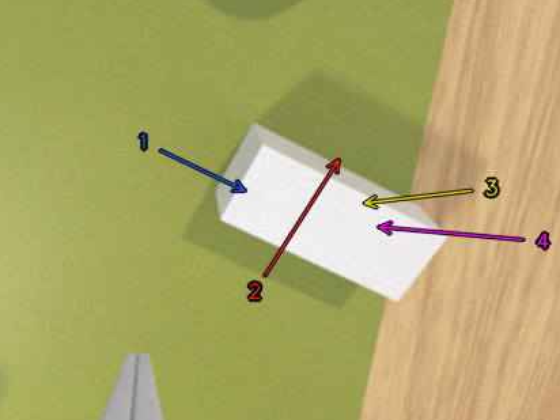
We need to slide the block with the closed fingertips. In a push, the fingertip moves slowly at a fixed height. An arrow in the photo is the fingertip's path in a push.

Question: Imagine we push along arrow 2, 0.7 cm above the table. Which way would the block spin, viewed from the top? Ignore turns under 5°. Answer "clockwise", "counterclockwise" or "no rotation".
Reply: clockwise
